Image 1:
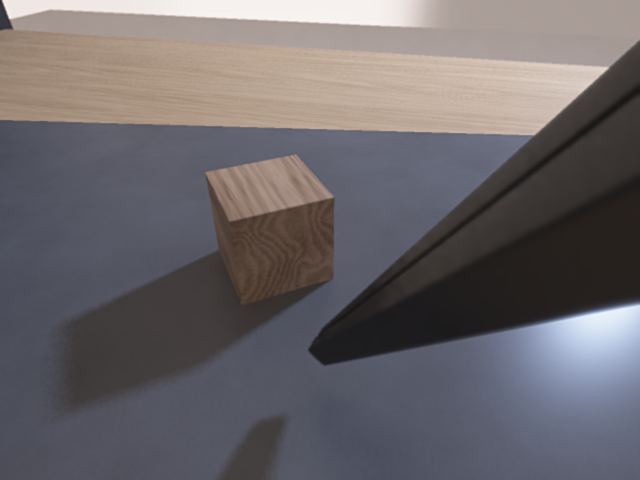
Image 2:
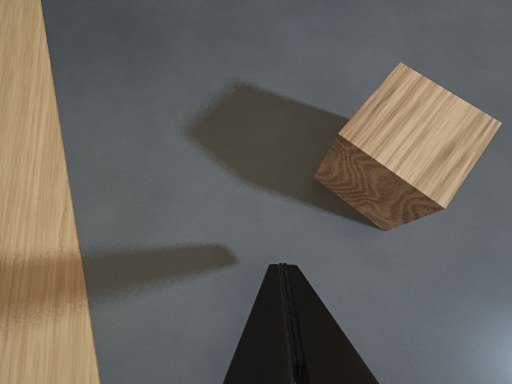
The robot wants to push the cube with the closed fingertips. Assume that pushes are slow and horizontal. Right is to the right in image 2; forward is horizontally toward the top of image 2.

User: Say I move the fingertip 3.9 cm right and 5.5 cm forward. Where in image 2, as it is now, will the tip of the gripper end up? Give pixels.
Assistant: (366, 141)

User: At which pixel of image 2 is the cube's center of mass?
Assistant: (392, 154)

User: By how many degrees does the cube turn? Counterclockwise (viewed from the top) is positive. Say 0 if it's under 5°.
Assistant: -28

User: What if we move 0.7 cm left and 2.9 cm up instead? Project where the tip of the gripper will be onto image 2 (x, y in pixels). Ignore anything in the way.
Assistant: (268, 267)

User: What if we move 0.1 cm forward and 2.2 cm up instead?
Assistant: (289, 263)
